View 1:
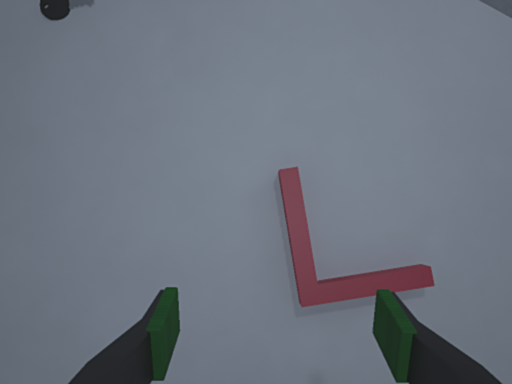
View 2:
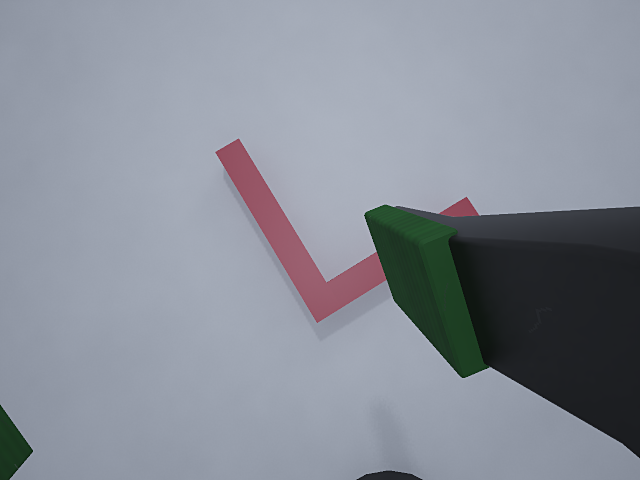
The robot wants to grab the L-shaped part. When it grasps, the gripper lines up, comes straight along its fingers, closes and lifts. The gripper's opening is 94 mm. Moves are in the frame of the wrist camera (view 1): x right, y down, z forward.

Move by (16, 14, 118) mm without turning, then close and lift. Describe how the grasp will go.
A finger hits the L-shaped part on the way in.

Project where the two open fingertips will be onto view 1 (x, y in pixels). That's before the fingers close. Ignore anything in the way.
(229, 280) and (347, 281)

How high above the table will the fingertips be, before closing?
-16 mm

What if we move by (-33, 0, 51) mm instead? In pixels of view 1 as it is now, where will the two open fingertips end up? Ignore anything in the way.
(143, 283) and (294, 284)

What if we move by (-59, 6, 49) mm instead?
(99, 294) and (252, 295)

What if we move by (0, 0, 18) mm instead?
(186, 298) and (363, 300)

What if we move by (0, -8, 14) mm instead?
(184, 286) and (365, 288)

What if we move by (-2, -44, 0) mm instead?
(174, 218) and (369, 220)

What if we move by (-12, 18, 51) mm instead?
(176, 313) and (328, 314)
